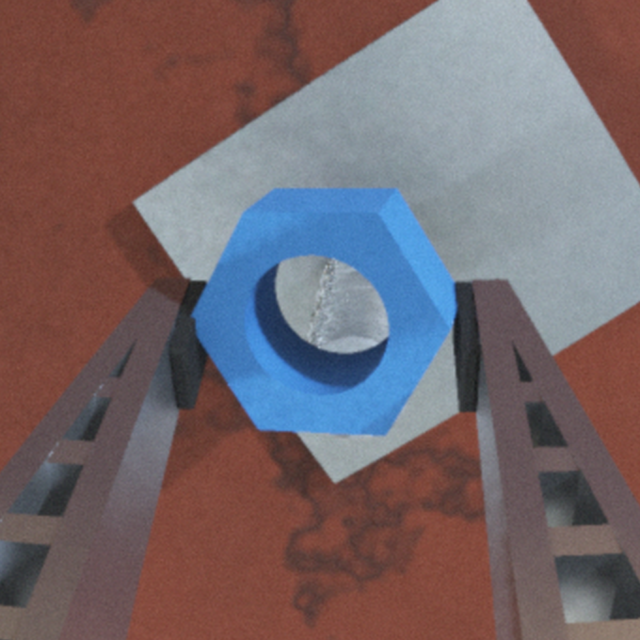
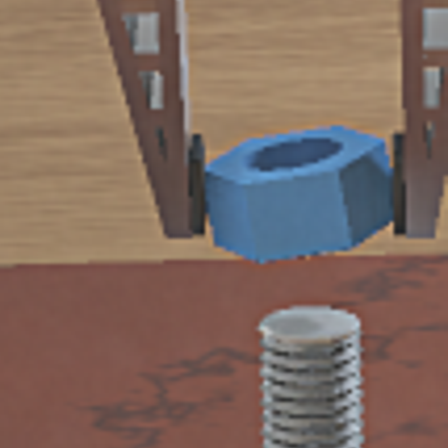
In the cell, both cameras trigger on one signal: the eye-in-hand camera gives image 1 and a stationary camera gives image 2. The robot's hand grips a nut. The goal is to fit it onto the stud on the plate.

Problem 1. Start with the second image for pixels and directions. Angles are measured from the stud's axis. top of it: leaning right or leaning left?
left
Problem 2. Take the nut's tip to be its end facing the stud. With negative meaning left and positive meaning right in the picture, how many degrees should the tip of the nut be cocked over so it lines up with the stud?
-8°
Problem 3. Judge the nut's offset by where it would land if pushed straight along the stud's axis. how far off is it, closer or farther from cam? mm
farther, 17.2 mm
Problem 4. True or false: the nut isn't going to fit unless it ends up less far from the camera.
True
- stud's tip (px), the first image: (352, 391)
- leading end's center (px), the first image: (340, 290)
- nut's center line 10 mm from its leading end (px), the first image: (322, 316)
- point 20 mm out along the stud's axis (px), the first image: (345, 455)
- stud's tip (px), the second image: (309, 321)
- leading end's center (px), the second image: (306, 232)
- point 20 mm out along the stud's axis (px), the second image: (306, 202)
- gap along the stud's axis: 9.5 mm
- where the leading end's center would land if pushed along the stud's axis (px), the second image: (308, 288)
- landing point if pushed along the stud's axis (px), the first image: (343, 269)
